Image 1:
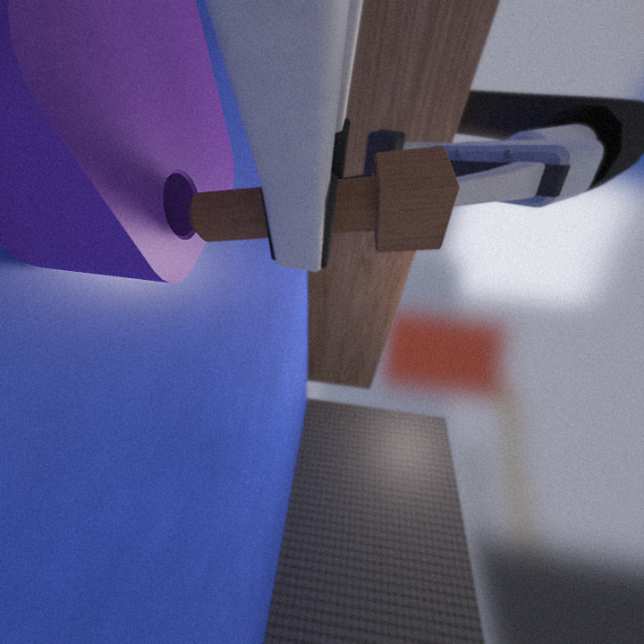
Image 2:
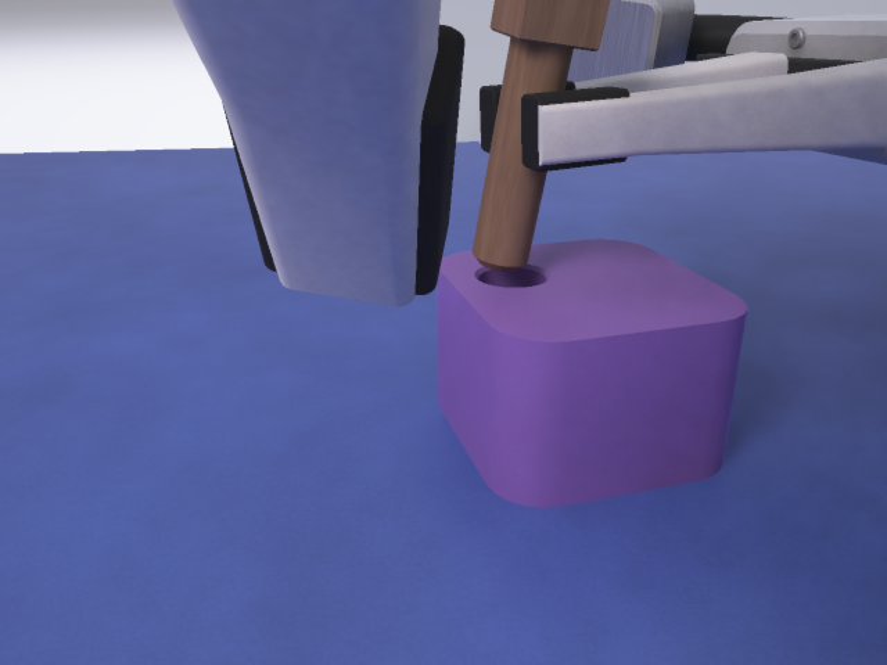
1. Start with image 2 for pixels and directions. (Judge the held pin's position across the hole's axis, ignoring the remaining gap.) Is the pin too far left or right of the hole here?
left
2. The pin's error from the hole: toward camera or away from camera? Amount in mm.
Toward camera, 1.0 mm.
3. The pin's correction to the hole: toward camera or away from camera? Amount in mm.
Away from camera, 1.0 mm.
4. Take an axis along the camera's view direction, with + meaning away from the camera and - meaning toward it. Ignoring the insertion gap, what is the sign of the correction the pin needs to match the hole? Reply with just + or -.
+
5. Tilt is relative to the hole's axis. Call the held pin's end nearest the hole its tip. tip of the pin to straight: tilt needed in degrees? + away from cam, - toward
-2°
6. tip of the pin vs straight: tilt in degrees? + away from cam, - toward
+2°
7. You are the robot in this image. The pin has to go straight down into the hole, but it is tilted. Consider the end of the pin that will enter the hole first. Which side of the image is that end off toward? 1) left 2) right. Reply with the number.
1
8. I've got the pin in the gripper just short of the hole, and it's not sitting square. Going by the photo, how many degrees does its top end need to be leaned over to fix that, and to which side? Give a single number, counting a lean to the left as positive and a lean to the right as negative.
9°
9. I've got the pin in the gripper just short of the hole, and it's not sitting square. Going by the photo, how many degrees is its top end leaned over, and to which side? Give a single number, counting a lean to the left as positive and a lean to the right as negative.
-9°
